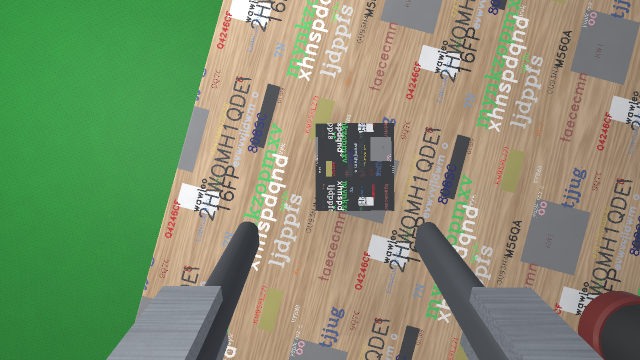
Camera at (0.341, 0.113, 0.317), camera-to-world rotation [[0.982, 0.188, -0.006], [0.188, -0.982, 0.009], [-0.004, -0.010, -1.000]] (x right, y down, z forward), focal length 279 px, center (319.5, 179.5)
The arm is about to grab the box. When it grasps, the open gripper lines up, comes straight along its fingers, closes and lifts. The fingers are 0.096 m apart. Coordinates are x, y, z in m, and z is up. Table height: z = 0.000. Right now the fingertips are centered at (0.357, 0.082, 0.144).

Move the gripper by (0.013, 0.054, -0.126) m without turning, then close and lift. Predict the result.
It's held firmly, and lifts cleanly.
